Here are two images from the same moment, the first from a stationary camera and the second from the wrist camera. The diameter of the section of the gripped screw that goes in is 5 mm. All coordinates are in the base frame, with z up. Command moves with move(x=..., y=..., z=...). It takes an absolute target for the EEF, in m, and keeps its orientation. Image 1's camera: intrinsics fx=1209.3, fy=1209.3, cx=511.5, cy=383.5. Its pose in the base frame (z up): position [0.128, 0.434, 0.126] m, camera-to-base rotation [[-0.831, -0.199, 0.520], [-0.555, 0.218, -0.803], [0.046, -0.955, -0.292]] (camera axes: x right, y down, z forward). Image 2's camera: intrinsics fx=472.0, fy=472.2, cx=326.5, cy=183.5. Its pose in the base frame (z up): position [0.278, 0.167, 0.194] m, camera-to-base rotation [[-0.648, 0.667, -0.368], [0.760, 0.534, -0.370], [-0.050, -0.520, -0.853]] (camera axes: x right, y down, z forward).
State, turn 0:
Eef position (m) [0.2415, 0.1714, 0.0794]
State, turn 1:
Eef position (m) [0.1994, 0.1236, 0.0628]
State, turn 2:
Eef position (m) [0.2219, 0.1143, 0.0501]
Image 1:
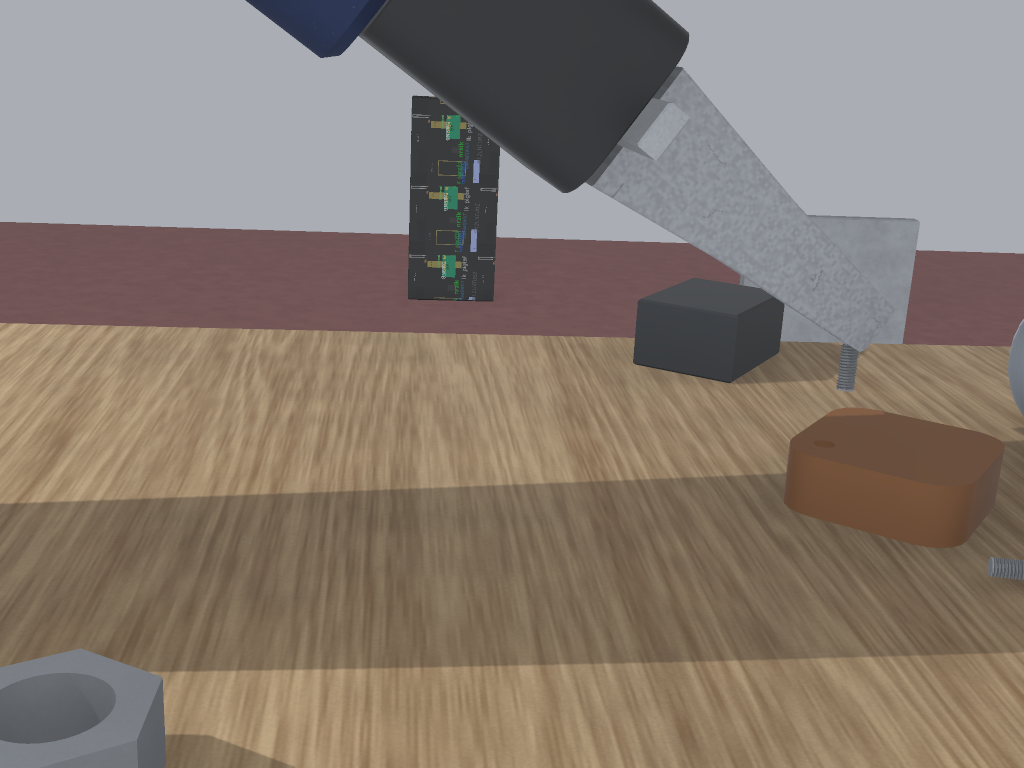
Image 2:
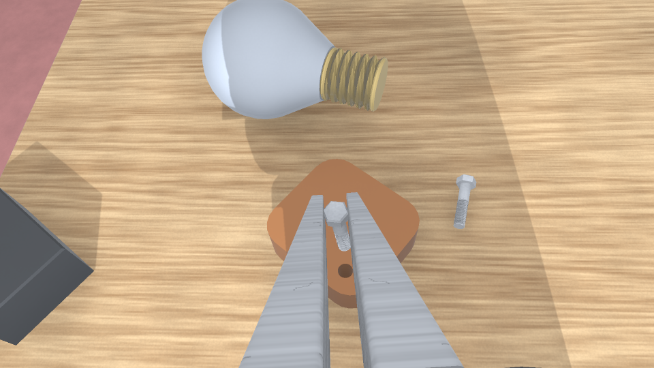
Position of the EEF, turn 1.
[0.1994, 0.1236, 0.0628]
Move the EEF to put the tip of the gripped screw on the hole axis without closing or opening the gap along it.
move(x=0.2249, y=0.1167, z=0.0501)
